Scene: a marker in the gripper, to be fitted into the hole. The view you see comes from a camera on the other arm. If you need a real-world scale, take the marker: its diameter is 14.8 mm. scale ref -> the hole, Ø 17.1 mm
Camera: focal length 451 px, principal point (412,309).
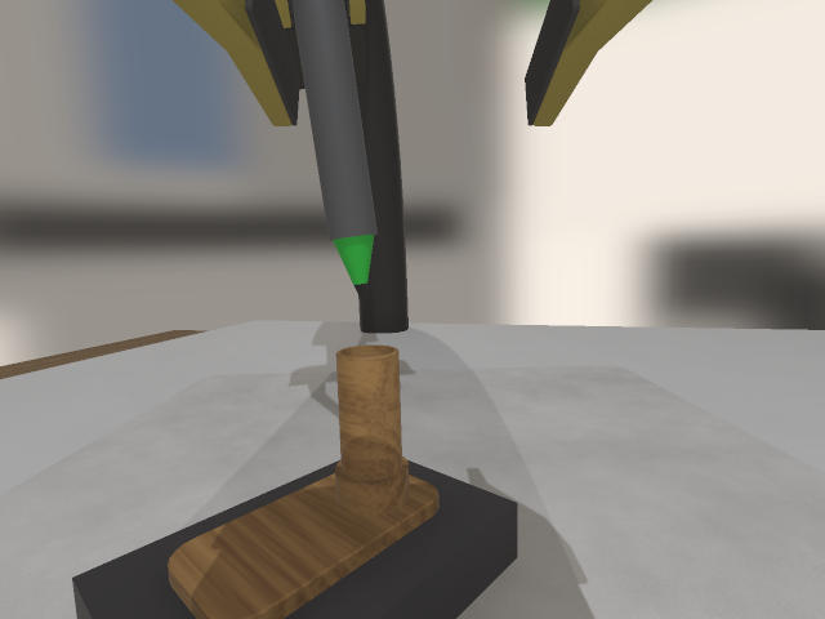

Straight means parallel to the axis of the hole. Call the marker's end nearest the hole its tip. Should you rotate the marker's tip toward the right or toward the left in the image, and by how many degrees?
Toward the left, 6°
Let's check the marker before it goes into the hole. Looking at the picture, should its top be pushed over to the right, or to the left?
Right
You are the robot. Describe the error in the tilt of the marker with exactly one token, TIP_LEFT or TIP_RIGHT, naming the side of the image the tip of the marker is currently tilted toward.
TIP_RIGHT
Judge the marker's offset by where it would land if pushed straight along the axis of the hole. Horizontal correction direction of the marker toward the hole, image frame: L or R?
R
